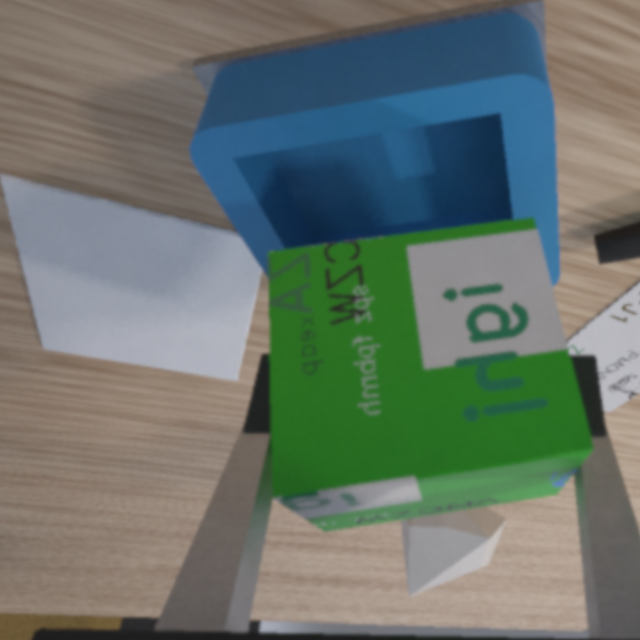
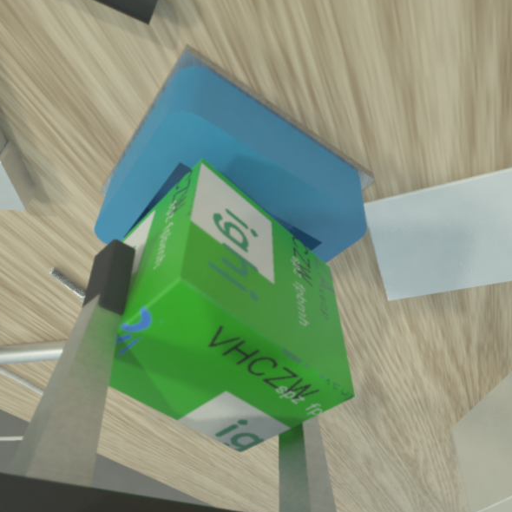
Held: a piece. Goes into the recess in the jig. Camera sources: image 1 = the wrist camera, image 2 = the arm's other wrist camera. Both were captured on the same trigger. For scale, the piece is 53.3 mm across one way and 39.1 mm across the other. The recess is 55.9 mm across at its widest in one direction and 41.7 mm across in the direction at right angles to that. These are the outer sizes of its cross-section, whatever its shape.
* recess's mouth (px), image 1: (389, 212)
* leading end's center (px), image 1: (409, 282)
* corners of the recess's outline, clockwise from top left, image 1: (232, 158), (500, 112), (517, 257), (306, 286)
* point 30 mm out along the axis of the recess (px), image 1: (385, 315)
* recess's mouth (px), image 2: (221, 240)
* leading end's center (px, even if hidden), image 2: (226, 253)
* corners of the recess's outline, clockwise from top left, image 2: (179, 162), (322, 242), (251, 295), (123, 237)
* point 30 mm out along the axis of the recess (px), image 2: (212, 312)
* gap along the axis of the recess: 13.8 mm
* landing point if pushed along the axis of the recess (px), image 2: (229, 221)
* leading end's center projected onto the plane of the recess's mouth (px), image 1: (410, 239)
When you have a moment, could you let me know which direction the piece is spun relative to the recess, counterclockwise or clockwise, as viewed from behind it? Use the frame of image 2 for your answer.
Clockwise
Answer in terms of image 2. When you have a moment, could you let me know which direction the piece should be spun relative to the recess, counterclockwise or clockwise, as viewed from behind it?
Counterclockwise
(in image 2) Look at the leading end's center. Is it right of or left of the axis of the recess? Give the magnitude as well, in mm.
right, 2.2 mm
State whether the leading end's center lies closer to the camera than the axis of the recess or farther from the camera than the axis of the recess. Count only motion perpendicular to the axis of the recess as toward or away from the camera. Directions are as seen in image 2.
closer
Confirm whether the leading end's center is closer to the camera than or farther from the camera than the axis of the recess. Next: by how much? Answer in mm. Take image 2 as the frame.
closer, 9.5 mm
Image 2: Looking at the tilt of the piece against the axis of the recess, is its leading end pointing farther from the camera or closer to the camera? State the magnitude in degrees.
farther, 12.1°
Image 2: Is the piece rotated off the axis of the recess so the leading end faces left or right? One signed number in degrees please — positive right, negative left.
-0.9
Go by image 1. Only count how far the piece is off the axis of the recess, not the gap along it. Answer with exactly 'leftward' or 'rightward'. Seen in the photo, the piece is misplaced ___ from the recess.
rightward
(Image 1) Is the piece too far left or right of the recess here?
right
